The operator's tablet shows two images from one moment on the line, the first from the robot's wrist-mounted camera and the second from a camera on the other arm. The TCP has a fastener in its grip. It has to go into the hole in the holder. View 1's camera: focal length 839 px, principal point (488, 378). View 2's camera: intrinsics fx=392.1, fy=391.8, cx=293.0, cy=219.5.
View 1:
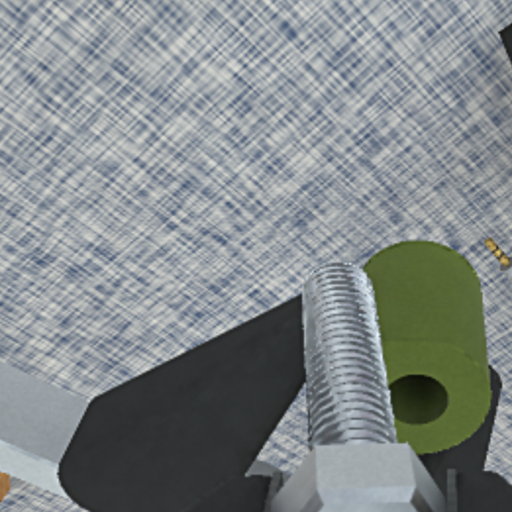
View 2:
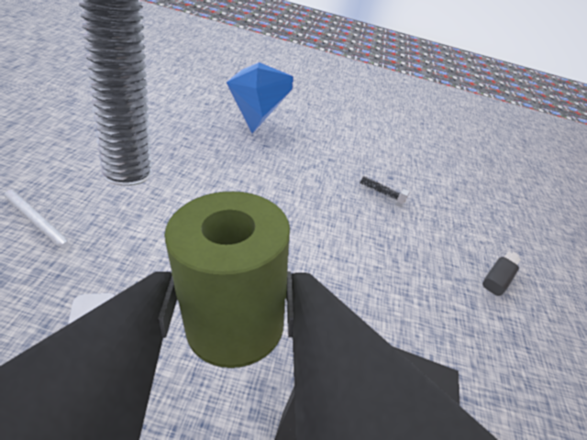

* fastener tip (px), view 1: (337, 290)
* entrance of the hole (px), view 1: (416, 400)
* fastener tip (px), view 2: (127, 174)
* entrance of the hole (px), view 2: (228, 226)
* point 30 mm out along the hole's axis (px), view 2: (217, 72)
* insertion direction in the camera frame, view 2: [-0.05, 0.76, 0.65]
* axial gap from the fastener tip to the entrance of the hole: 3 mm
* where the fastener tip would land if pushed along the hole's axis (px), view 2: (130, 187)
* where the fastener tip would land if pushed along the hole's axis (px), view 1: (339, 278)
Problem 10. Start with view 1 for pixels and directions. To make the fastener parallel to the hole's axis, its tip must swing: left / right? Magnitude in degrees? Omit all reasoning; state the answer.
right, 8°
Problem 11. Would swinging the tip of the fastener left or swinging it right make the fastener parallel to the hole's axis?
right
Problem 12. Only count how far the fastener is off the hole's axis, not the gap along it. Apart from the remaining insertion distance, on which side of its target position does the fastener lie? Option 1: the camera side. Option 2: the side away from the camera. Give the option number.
1
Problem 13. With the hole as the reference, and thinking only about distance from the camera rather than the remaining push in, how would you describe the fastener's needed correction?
Further from the camera
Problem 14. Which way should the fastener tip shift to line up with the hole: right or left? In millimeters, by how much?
right, 13 mm
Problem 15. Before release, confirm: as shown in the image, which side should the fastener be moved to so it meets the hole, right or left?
Right
